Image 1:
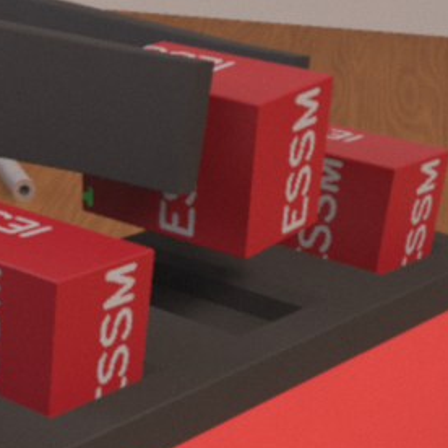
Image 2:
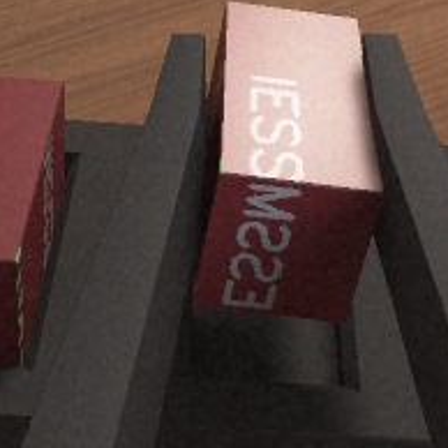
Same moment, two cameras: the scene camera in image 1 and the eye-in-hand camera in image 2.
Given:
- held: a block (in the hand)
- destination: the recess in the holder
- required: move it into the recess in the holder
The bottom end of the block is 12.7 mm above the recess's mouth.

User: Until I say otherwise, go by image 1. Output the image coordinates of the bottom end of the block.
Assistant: (197, 217)
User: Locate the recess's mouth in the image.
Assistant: (189, 286)
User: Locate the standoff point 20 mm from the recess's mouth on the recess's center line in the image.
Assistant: (201, 179)
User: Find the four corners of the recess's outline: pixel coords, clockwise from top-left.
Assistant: (72, 274), (149, 248), (309, 298), (236, 330)
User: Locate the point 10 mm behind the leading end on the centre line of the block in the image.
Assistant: (200, 163)
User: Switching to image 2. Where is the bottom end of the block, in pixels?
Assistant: (267, 211)
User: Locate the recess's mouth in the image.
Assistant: (267, 262)
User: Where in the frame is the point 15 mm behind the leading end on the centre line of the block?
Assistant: (283, 142)
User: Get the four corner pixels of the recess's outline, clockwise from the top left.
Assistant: (202, 169), (330, 177), (346, 377), (188, 368)
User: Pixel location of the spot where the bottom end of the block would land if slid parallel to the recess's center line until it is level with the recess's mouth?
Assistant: (260, 266)
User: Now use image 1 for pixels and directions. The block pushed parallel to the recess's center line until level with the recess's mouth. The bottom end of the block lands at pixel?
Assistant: (189, 284)
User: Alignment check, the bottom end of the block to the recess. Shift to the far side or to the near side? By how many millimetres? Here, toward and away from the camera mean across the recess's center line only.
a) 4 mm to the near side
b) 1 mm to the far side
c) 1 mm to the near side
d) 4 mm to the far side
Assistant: c
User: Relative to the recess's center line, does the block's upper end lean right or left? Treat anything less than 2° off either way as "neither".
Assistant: left
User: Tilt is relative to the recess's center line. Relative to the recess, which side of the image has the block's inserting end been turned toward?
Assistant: Right
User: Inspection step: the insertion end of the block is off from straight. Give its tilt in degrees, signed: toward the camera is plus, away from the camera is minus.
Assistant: -4°
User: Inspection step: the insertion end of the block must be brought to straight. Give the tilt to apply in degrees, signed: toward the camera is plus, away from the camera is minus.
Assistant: 4°
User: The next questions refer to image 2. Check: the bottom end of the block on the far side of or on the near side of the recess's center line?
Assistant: near side
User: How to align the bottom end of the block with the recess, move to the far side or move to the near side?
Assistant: far side
